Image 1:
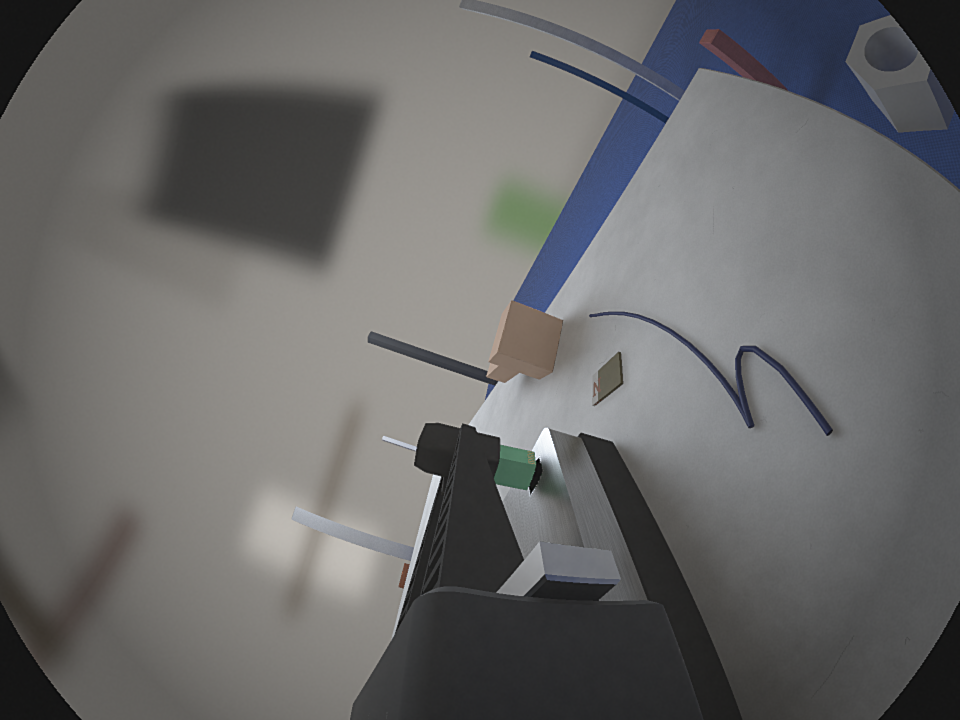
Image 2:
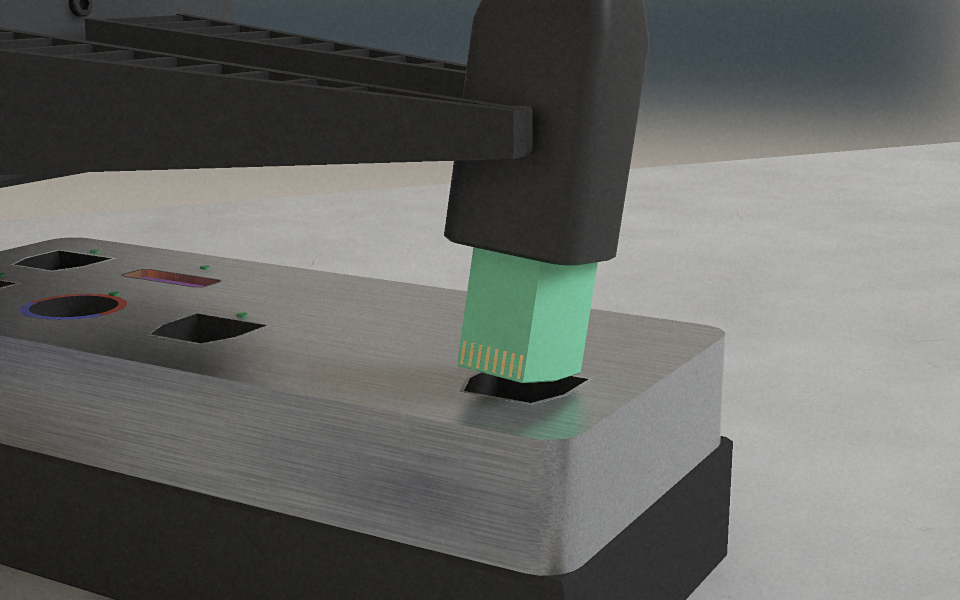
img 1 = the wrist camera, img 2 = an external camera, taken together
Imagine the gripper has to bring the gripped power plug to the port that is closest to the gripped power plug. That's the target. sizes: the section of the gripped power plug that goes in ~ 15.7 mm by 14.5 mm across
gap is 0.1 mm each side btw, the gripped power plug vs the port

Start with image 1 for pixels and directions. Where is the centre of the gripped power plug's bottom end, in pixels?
(531, 469)
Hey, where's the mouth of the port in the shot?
(534, 474)
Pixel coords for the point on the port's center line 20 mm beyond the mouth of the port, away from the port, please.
(497, 464)
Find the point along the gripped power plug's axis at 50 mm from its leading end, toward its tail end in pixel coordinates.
(431, 447)
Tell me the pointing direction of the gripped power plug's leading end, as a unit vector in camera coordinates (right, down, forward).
[0.97, 0.23, 0.01]
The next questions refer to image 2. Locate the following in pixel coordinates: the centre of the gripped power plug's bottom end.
(512, 368)
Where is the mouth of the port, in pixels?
(520, 383)
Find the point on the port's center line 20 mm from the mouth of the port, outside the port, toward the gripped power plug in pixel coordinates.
(521, 254)
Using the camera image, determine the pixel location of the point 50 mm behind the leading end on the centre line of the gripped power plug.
(562, 29)
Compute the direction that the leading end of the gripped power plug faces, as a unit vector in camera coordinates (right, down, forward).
[-0.14, 0.98, 0.17]
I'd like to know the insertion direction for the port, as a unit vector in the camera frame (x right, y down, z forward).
[0.00, 0.97, 0.25]
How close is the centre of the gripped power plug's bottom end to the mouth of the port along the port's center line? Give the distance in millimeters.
3 mm
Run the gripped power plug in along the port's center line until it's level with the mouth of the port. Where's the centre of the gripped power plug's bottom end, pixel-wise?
(512, 388)
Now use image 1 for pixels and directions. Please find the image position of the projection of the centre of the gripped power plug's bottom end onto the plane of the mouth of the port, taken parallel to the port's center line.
(536, 471)
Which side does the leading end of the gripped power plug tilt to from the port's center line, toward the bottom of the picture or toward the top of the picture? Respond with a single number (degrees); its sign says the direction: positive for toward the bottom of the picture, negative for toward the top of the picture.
-3.2
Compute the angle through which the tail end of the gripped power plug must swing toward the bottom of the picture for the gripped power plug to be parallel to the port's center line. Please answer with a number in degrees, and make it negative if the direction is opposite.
-3.2
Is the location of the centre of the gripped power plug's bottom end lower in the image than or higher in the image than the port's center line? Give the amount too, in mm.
Higher, 2 mm
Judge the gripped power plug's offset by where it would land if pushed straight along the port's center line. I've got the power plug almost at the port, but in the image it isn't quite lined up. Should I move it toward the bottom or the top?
bottom
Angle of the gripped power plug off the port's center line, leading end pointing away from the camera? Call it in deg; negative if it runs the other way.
-8.1
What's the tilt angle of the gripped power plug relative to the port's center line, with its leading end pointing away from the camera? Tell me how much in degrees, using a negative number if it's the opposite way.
-8.1
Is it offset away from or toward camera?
Toward
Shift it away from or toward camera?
Away
